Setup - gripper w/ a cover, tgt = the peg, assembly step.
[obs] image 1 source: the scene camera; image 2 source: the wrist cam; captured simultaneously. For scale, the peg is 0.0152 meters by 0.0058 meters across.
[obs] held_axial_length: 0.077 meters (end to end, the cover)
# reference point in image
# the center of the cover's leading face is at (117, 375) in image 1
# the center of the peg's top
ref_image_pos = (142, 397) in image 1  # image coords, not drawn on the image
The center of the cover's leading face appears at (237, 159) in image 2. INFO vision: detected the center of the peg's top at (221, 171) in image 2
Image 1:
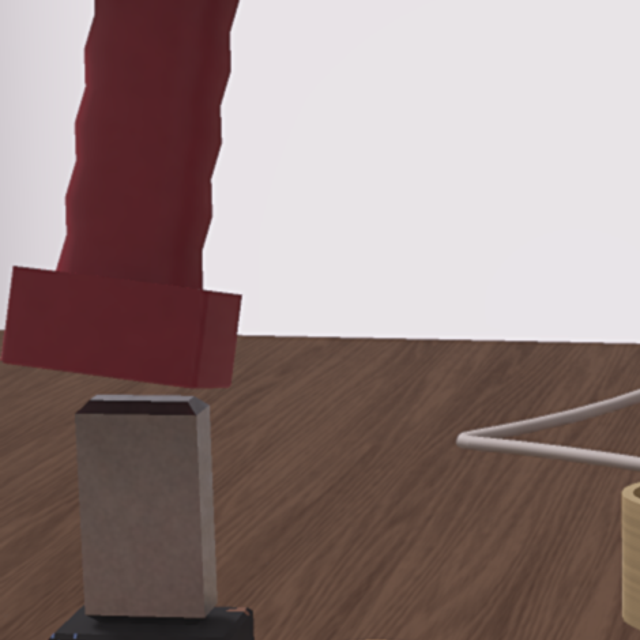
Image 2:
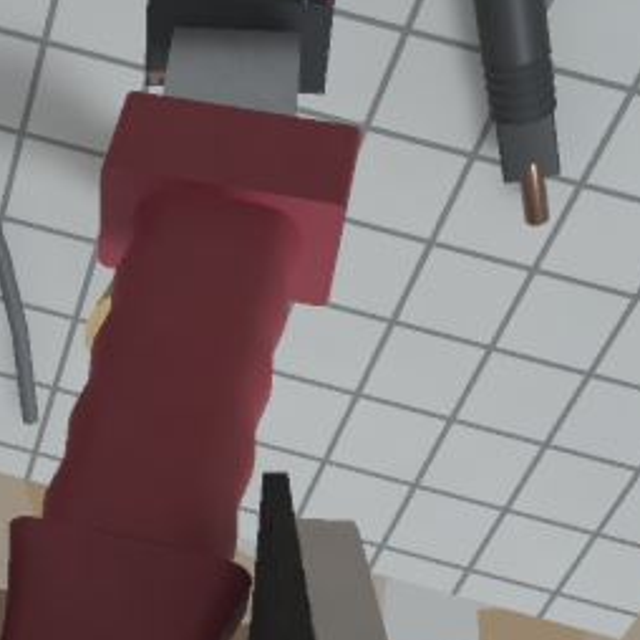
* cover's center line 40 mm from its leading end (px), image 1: (159, 47)
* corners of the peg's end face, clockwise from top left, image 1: (89, 399), (97, 394), (194, 396), (187, 401)
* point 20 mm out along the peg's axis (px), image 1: (134, 236)
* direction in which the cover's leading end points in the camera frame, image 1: [-0.13, 0.99, 0.00]
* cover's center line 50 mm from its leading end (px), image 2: (132, 551)
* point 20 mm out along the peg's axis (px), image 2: (209, 280)
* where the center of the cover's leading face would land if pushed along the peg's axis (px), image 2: (239, 141)
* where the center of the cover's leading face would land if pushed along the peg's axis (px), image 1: (119, 404)
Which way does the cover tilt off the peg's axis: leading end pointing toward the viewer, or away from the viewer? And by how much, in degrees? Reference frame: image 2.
toward, 12 deg
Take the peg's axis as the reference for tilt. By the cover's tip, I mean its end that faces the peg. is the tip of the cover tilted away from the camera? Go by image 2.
no
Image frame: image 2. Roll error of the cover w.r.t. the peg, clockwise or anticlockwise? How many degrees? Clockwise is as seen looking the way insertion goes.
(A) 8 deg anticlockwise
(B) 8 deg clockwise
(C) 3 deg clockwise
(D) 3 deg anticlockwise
C
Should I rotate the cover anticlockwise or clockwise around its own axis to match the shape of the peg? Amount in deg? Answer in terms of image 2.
anticlockwise, 3 deg
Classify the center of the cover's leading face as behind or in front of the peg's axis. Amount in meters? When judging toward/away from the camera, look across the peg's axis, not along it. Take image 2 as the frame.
in front, 0.004 m
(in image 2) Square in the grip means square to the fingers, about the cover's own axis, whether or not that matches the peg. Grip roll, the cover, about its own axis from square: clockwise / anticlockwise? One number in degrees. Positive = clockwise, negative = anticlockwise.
0
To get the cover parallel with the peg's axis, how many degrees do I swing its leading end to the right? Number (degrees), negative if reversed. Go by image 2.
-6
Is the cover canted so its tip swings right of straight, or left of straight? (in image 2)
Right
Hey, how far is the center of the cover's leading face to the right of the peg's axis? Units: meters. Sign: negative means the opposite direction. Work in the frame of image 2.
0.001
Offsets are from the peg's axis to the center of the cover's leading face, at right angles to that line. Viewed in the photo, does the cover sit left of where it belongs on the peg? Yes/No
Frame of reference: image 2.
No
